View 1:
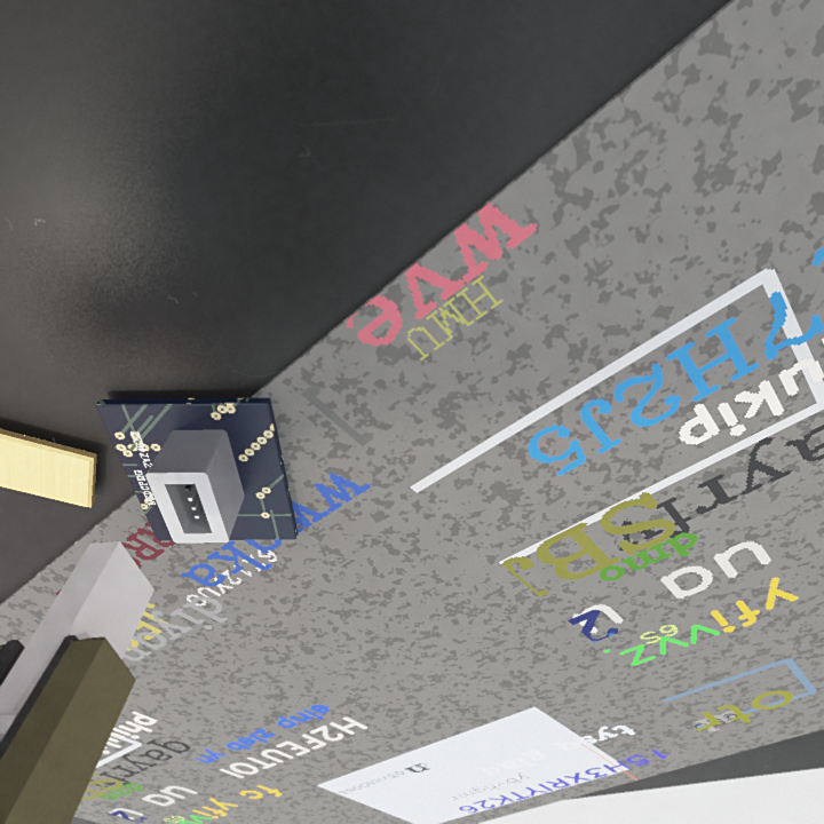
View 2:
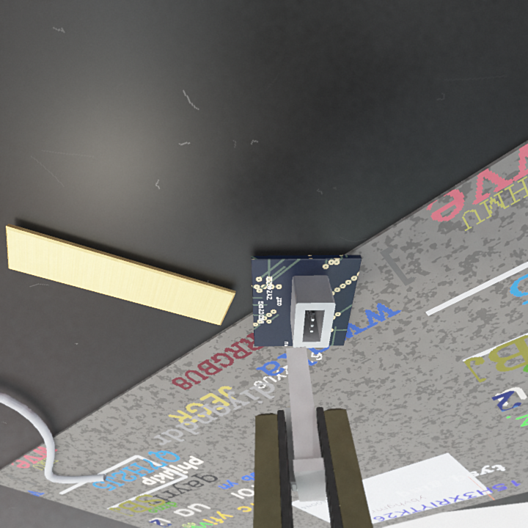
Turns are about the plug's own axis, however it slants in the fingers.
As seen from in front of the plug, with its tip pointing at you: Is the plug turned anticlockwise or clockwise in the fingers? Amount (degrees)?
1° clockwise
